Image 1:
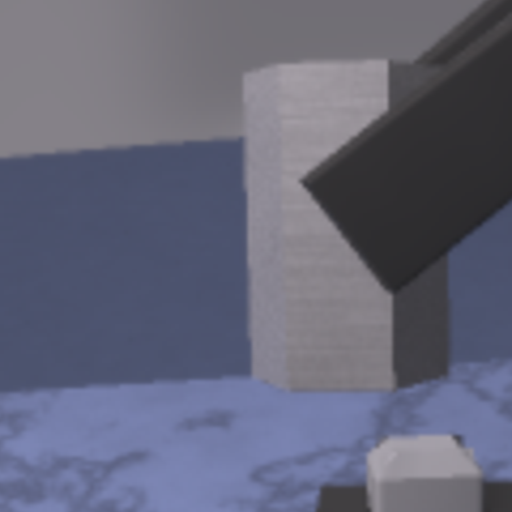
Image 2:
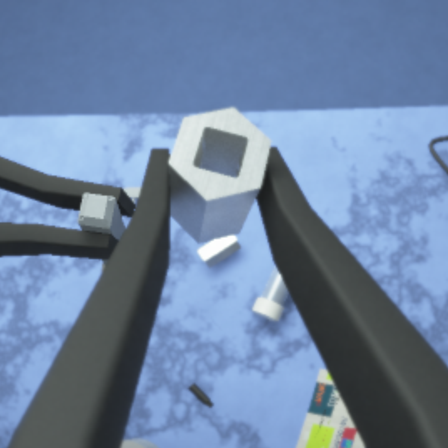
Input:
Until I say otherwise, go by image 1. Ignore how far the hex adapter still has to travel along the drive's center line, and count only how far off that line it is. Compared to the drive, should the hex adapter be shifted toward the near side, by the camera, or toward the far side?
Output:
Toward the near side, 30.6 mm.
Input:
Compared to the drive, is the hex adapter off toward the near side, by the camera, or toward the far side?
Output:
Toward the far side, 30.6 mm.
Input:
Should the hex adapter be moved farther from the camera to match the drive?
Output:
No
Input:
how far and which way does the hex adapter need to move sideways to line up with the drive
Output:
7.2 mm right
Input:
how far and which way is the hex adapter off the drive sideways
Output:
7.2 mm left
